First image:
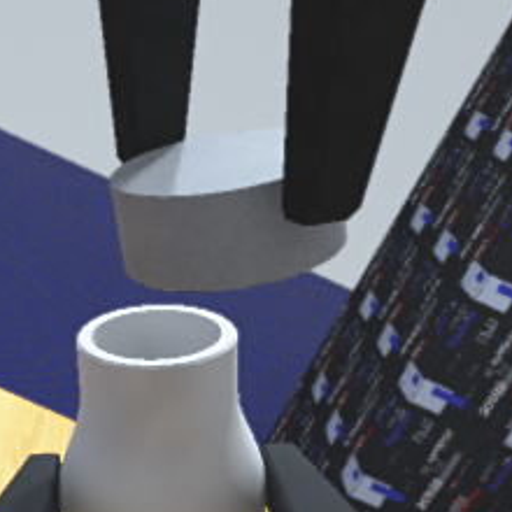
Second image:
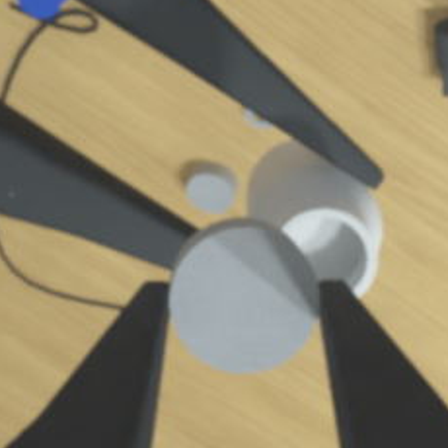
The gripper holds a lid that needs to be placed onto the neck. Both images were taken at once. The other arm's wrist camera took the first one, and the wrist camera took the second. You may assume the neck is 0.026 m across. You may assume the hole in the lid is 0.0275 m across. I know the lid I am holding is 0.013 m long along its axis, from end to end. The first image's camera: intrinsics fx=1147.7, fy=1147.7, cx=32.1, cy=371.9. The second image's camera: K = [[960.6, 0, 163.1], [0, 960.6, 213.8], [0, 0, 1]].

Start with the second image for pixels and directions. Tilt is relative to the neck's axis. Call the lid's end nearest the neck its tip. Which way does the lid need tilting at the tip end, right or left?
Right

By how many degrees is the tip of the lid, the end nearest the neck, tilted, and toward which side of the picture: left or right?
5° to the left

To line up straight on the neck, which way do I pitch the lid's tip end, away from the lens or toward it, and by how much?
Toward the lens, 5°

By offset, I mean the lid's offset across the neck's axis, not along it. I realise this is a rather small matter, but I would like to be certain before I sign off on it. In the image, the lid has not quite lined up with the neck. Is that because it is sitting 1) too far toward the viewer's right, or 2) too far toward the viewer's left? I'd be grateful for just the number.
2

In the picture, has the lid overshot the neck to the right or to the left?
It has overshot to the left.

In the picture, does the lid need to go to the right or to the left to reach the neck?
It needs to go to the right.
